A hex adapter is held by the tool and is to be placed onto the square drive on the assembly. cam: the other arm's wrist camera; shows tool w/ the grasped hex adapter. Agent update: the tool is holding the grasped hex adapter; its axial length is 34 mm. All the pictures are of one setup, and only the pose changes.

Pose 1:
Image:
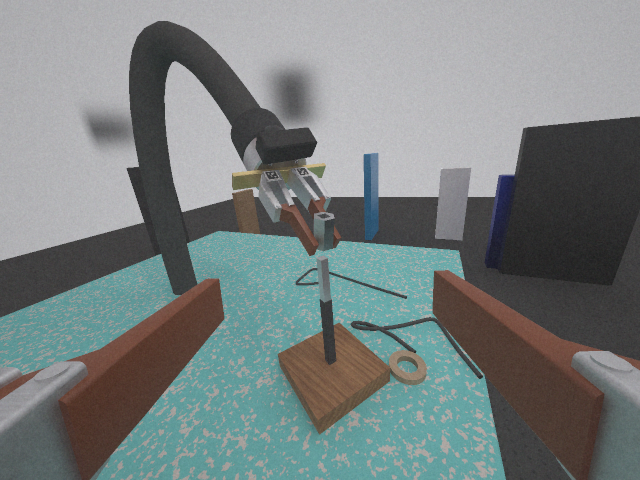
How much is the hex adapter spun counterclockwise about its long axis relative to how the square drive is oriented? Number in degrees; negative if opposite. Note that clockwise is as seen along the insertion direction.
0
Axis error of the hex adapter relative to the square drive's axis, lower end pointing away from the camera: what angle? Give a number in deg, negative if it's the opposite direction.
9

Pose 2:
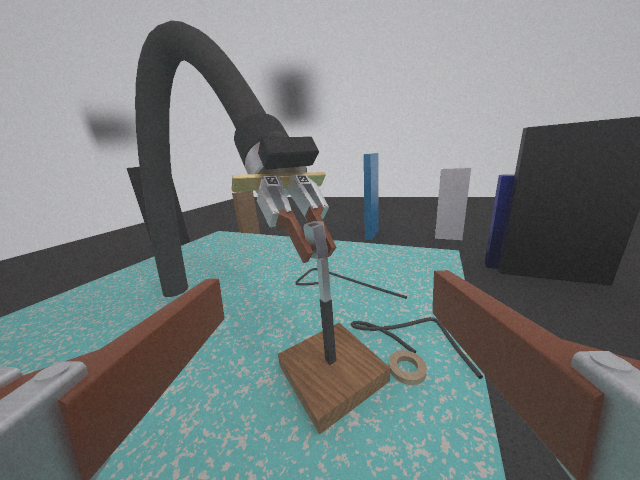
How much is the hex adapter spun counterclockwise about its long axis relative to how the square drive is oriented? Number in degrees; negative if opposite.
-5
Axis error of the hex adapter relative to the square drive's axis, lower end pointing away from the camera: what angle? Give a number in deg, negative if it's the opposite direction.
1

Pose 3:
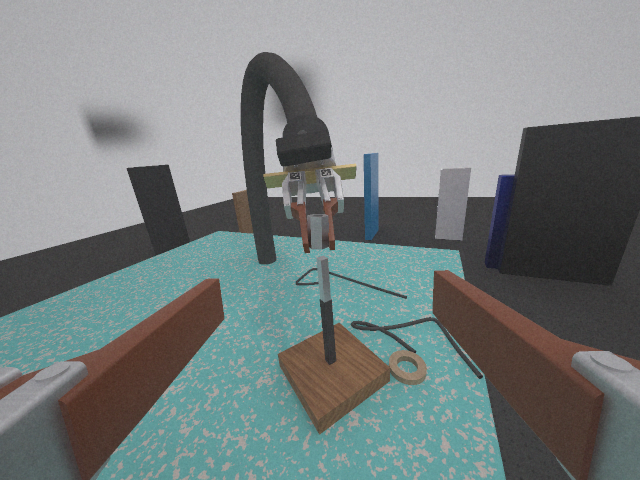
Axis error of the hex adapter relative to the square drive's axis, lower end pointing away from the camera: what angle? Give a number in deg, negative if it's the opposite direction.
-4

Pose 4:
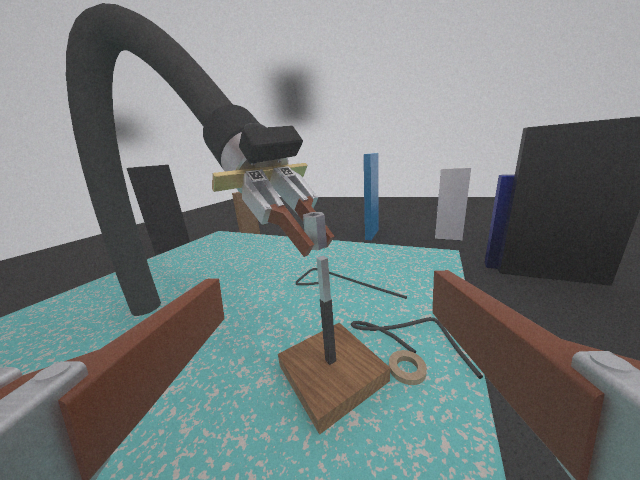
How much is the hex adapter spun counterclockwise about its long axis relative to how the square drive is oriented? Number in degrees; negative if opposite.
10
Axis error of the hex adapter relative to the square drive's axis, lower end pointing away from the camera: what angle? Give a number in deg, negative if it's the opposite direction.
0

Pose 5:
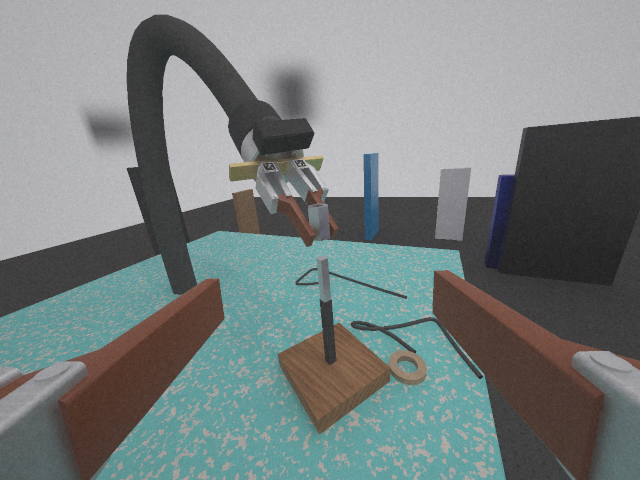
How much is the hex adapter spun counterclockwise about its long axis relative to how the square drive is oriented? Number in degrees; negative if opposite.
0
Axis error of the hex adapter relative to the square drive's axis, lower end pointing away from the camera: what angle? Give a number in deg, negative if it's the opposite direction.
0

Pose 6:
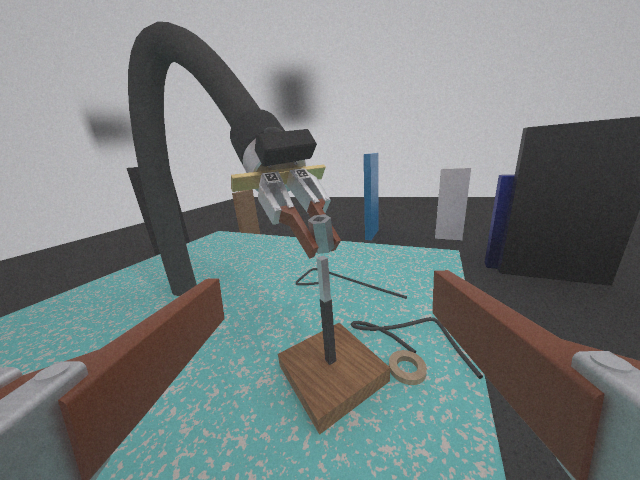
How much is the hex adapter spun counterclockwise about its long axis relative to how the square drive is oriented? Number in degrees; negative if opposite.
25
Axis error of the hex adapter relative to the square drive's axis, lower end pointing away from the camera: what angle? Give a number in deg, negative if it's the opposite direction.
10

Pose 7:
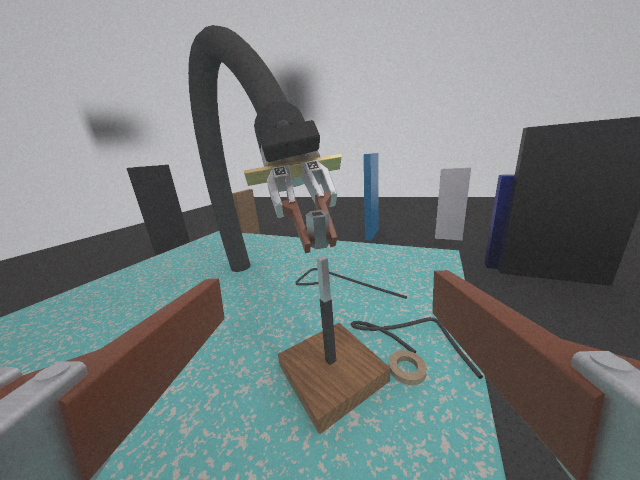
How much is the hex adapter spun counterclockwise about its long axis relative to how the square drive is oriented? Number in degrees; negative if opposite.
-22
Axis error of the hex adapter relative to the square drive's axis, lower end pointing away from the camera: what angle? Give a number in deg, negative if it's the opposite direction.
7

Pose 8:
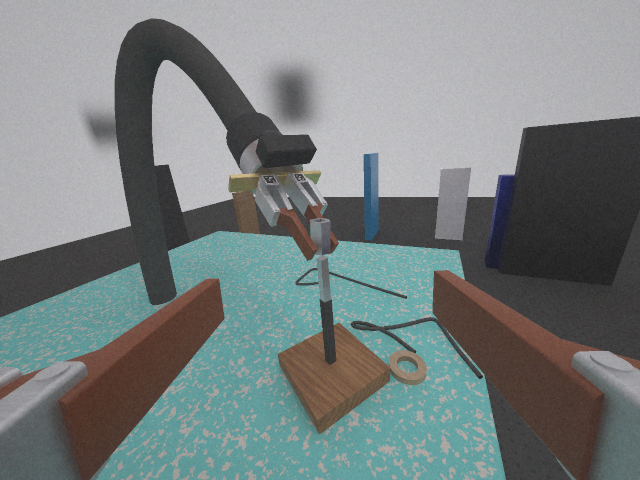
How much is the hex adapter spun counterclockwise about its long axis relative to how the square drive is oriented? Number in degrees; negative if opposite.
5
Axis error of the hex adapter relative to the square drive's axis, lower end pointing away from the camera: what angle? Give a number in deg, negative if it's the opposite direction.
-2
